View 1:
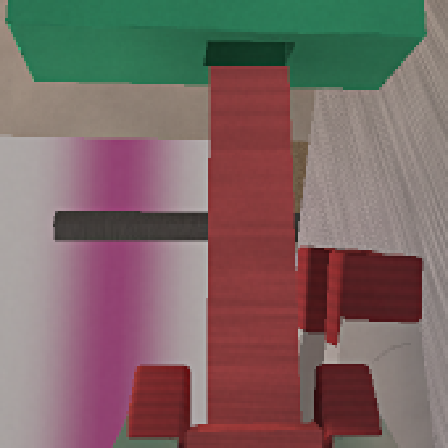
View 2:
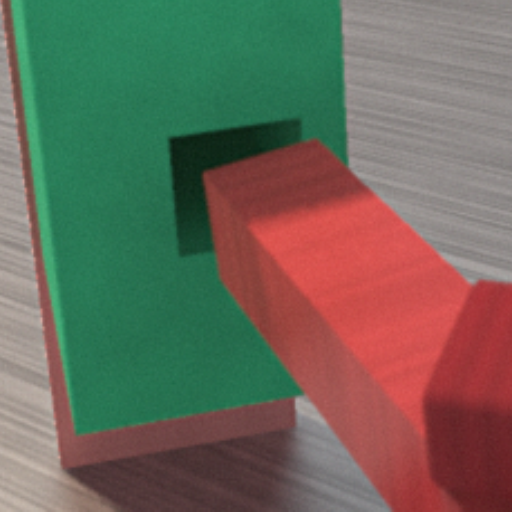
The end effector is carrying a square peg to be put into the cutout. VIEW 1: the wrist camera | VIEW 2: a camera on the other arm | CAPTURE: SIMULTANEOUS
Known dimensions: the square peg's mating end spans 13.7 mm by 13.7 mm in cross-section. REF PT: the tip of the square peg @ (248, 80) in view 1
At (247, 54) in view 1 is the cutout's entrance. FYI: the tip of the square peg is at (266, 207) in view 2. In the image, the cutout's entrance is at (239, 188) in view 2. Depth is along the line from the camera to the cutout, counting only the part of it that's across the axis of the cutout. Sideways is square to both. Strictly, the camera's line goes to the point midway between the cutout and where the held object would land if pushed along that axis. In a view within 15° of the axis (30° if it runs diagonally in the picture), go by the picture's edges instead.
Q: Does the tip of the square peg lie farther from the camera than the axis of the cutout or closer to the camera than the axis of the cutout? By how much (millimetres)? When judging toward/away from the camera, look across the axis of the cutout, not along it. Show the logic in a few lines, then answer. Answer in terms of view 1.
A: View 1: leading end at (248, 80), cutout at (247, 54)
View 2: leading end at (266, 207), cutout at (239, 188)
Let g be the gap along the axis, d the offset away from view 1's camera, and s the offset to the right in view 1
s ≈ 0.1 mm
In view 1 it looks 4.7 mm out along the axis: 0.95 g + 0.3 d = 4.7
In view 2 it looks 1.9 mm across the axis (right is positive): -0.97 d - 0.23 s = 1.9
Solving: g = 5.6 mm, d = -2.0 mm
So: Closer, 2.0 mm
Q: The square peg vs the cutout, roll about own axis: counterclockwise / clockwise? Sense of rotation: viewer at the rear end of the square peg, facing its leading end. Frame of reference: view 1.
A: Counterclockwise
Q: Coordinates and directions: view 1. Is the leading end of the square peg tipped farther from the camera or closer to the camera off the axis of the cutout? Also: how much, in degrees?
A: Farther, 9 deg
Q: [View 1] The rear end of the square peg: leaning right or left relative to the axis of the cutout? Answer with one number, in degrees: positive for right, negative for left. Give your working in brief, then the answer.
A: Leading end at (248, 80)
50 mm back along its center line: (252, 375)
If it were straight, that would be at (247, 378)
The difference has a component of 4.2 px right
At about 6.32 px/mm, that's 4.2 / 6.32 = 0.7 mm
Its rear end leans asin(0.7 / 50) = 1° that way, so its leading end points left
So: +1
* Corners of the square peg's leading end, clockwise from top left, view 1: (212, 65), (286, 65), (282, 95), (213, 95)
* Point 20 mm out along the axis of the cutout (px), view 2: (281, 276)
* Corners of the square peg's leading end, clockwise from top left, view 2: (205, 173), (312, 140), (324, 239), (221, 273)
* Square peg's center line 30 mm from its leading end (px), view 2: (389, 346)
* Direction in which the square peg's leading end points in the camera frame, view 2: [-0.32, -0.29, 0.90]
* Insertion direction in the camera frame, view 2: [-0.17, -0.32, 0.93]
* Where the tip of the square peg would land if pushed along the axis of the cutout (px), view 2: (255, 184)
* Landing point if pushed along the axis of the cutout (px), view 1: (248, 51)
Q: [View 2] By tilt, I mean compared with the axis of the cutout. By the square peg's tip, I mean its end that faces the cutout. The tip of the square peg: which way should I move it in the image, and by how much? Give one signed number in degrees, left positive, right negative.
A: -9°
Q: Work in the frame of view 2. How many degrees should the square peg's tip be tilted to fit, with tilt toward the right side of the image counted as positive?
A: 9°
